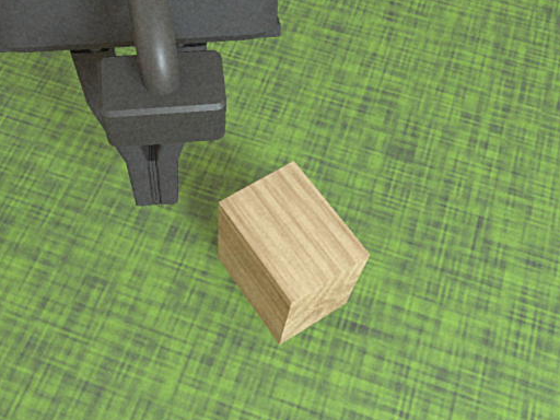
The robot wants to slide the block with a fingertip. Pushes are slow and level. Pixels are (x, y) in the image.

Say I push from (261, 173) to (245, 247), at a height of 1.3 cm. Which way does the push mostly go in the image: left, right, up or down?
down

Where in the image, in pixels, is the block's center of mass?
(286, 256)

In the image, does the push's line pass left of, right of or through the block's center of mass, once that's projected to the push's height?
Left of it

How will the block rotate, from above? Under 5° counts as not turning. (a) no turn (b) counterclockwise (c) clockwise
b
